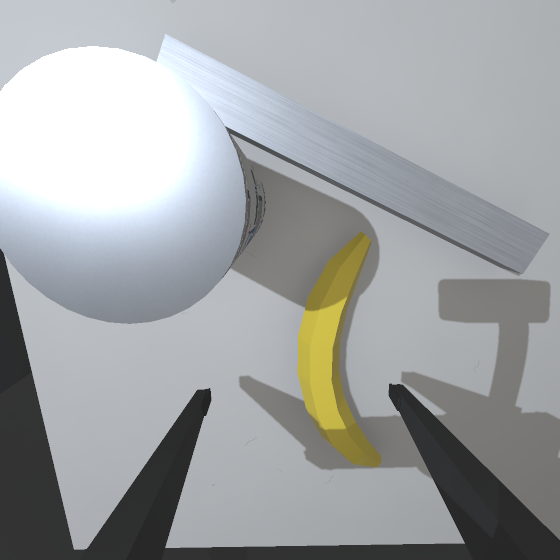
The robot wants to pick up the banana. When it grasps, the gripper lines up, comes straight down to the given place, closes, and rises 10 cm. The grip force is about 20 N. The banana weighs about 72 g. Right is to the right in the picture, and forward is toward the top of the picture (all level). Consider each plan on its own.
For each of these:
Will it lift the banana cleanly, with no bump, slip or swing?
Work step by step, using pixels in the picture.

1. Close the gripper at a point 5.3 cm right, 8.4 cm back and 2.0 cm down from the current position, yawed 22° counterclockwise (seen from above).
Open fingertips: [299, 498] and [437, 449]
Their height above the table: 1.7 cm
Way in: clear.
Between the pads: nothing. They close 0.3 cm short of it.
Answer: No

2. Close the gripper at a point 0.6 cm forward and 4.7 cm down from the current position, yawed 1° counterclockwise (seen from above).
Open fingertips: [224, 349] and [367, 344]
Their height above the table: -1.1 cm
Way in: a finger hits the table at [372, 345].
Answer: No

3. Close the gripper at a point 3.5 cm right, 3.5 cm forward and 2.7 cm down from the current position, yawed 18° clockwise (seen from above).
Open fingertips: [272, 299] and [425, 342]
Their height above the table: 0.9 cm
Way in: clear.
The fingers overlap it by 1.5 cm from their tips.
Width at the pads: 2.7 cm
Once gripped, the pads press on it head-on.
Weight: about 72 g
Center of mass: [331, 369], 4.1 cm horizontally from the middle of where it's gripped
The pads can hold that.
Answer: Yes

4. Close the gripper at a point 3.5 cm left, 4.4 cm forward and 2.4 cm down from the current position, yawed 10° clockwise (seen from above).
Open fingertips: [161, 299] and [327, 321]
Their height above the table: 1.2 cm
Way in: a finger hits the banana at [329, 335].
Answer: No

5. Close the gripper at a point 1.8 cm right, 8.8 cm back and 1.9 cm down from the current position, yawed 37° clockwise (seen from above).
Open fingertips: [260, 444] and [377, 512]
Their height above the table: 1.7 cm
Way in: clear.
Between the pads: nothing. They close 2.1 cm to the side of it.
Answer: No
